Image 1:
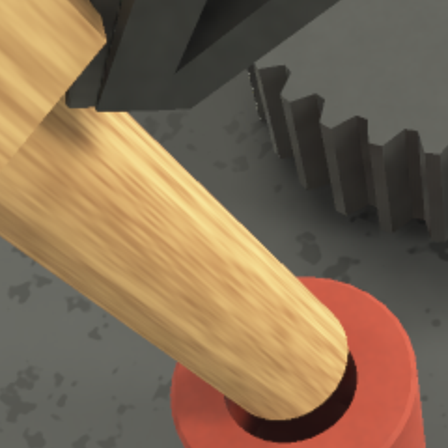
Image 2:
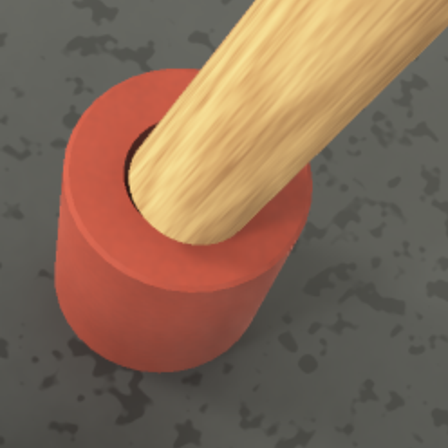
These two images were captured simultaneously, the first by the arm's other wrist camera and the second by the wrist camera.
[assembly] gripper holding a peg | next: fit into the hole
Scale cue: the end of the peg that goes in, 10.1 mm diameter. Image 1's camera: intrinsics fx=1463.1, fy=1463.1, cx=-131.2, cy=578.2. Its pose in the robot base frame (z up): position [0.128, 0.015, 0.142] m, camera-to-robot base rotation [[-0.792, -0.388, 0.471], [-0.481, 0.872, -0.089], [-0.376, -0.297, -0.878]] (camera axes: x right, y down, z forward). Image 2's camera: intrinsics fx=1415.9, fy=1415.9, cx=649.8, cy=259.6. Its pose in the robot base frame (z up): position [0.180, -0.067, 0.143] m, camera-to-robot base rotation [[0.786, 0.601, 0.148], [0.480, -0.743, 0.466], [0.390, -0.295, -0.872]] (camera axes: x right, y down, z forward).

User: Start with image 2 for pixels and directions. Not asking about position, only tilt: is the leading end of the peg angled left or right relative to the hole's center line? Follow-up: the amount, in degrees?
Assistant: left, 12°
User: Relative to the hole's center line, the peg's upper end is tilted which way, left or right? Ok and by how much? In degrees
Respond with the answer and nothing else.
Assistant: right, 12°
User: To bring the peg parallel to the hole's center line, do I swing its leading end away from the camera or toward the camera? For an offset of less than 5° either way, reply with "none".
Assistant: away
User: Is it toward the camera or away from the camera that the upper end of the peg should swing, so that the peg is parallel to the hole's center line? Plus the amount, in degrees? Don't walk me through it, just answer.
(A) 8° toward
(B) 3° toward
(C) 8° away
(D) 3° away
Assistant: A
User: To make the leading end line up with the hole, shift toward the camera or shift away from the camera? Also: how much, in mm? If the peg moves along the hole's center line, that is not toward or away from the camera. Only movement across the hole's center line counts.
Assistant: away, 1.4 mm
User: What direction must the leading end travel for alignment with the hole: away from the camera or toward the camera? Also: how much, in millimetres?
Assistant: away, 1.4 mm
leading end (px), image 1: [285, 359]
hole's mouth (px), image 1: [289, 382]
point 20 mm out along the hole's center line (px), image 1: [253, 264]
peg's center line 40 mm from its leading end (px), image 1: [52, 166]
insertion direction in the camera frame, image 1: [0.38, 0.30, 0.88]
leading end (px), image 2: [192, 186]
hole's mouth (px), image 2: [192, 176]
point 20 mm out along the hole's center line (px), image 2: [223, 76]
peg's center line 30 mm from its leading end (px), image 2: [353, 7]
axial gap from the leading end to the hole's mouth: 1.4 mm
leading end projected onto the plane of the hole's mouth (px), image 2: [190, 192]
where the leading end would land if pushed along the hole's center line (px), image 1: [287, 366]
